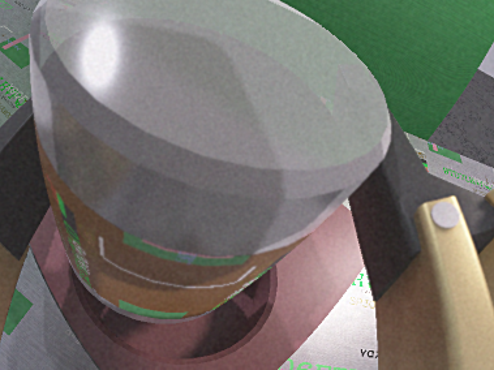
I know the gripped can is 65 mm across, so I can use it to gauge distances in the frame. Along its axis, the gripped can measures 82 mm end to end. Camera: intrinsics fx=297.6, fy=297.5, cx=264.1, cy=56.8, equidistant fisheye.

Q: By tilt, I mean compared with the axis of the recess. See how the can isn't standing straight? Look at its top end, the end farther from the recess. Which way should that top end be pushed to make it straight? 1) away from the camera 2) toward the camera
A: 2
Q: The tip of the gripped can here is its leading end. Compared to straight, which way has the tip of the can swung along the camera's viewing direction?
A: Toward the camera
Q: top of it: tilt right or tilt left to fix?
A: left
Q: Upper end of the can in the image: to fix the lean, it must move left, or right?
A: left
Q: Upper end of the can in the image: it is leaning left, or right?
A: right
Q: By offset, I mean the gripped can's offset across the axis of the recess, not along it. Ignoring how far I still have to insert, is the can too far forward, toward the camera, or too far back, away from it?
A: It's too far back.
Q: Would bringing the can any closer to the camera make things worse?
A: No
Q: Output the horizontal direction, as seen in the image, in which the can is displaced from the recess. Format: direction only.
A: left
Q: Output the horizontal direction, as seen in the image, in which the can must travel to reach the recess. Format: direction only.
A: right
